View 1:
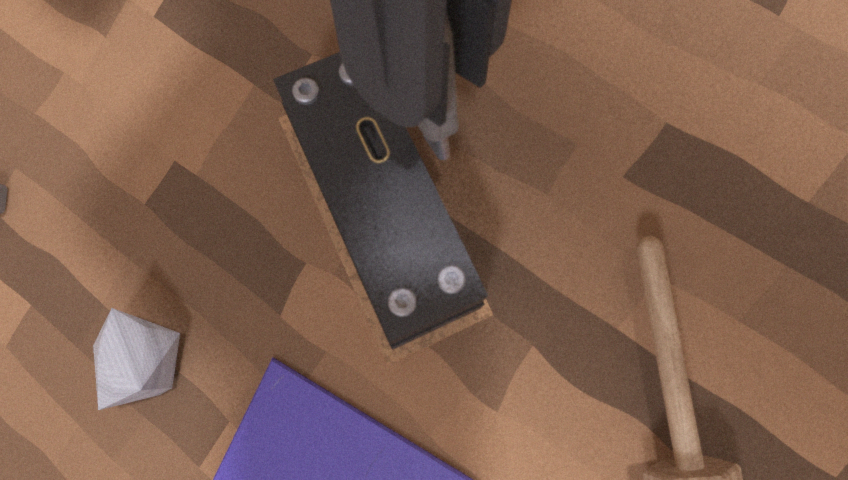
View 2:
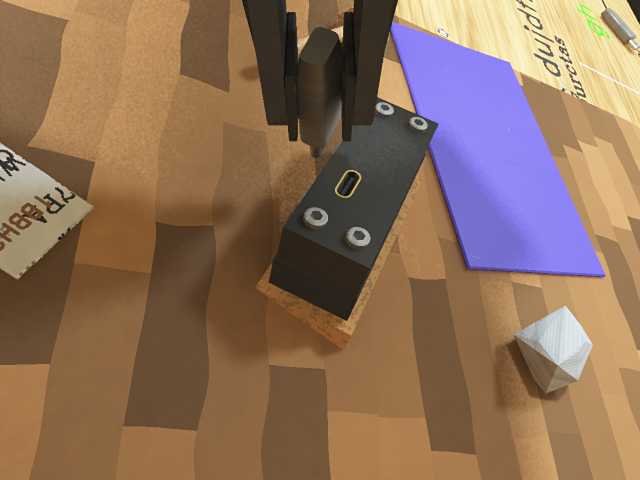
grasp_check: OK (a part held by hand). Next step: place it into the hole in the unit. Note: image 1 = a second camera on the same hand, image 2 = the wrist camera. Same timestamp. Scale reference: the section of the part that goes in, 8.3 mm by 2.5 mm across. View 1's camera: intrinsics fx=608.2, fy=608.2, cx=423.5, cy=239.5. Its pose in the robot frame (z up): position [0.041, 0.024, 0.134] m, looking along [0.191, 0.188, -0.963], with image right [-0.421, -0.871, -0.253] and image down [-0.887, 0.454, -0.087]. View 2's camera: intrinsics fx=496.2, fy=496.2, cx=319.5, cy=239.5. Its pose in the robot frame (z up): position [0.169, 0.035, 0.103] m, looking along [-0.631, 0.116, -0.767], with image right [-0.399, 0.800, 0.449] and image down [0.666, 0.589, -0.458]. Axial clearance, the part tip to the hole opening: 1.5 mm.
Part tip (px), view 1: (436, 146)
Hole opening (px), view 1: (372, 139)
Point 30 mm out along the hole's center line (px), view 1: (359, 62)
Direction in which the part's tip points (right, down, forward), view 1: [0.10, 0.55, 0.83]
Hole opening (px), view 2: (348, 183)
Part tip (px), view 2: (320, 144)
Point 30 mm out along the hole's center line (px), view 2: (386, 70)
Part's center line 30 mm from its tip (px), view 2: (319, 59)
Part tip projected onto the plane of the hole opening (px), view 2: (319, 149)
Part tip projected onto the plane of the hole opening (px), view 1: (436, 148)

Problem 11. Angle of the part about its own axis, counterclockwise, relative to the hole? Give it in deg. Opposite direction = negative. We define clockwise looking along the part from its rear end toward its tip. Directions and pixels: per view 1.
+1

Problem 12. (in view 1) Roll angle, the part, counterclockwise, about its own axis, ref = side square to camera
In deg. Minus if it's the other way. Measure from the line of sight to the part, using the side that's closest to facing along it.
+20

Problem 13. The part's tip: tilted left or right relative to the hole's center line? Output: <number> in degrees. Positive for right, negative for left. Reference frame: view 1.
+6

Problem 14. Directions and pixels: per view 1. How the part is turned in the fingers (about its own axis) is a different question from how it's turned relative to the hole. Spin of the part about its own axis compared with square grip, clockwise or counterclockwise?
Clockwise

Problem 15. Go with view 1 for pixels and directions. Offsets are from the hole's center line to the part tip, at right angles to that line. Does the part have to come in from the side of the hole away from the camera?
No

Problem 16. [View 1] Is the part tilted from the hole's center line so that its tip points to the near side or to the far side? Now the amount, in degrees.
Near side, 21°

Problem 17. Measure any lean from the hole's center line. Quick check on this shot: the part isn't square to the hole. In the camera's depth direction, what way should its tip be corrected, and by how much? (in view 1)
Away from the camera, 21°

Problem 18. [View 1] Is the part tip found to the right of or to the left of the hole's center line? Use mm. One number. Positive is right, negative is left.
+12

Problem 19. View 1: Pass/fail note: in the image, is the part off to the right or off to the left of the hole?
Off to the right
